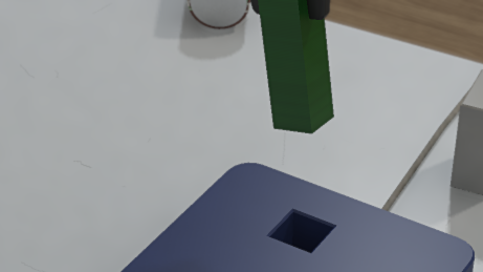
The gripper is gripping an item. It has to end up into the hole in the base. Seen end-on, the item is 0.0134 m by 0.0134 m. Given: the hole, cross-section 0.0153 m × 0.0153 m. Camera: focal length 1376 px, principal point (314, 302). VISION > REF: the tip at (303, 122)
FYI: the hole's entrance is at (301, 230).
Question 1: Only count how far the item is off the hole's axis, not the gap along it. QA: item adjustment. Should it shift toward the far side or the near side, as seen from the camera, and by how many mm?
Far side, 1.3 mm

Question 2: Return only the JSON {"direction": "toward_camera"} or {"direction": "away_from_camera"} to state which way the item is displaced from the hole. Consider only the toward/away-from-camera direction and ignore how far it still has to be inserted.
{"direction": "toward_camera"}

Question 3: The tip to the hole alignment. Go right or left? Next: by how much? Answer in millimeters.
right, 0.5 mm

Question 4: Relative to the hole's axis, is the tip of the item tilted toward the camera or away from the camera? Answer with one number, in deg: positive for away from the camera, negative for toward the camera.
-12

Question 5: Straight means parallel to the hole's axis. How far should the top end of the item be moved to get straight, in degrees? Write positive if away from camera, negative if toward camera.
-12°

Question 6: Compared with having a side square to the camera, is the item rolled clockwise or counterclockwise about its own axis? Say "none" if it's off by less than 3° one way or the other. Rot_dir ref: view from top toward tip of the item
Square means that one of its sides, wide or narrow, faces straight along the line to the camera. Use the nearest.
clockwise

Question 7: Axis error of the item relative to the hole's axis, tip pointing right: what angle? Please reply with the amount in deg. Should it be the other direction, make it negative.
8

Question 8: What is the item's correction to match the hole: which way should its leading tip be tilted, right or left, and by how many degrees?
Left, 8 degrees

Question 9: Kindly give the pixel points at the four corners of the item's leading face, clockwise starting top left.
(273, 128), (296, 111), (334, 116), (311, 134)

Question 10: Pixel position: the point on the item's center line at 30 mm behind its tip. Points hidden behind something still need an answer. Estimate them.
(293, 26)

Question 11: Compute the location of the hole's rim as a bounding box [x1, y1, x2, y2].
[269, 210, 334, 251]

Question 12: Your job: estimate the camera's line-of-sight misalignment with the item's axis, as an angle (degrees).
68°

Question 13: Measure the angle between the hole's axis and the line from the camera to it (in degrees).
51°

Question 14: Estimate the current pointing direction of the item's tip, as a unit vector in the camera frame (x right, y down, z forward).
[0.10, 0.86, 0.50]

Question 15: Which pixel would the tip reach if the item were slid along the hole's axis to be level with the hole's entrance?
(300, 233)

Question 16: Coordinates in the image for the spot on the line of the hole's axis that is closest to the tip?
(305, 120)

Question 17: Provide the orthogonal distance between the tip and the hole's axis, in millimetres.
1.4 mm
